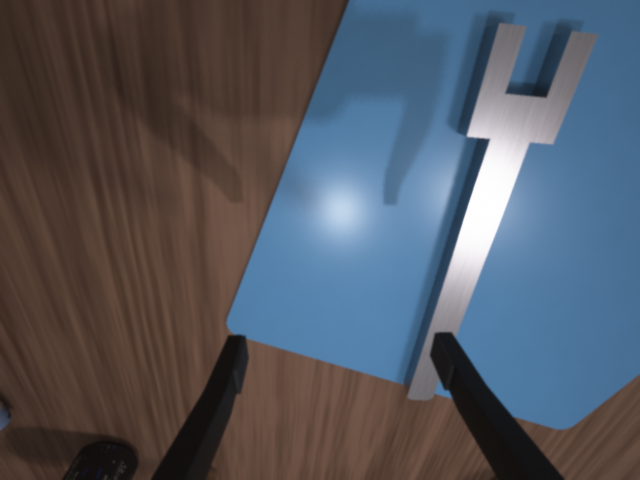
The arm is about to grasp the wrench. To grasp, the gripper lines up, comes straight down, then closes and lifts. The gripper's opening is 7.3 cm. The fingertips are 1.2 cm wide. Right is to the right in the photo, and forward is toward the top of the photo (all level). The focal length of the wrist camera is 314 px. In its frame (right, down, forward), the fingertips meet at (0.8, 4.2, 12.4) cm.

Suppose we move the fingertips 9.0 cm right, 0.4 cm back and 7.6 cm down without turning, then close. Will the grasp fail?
No

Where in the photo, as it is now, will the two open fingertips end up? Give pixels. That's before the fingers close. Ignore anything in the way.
(416, 255) and (532, 254)

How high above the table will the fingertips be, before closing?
0.7 cm
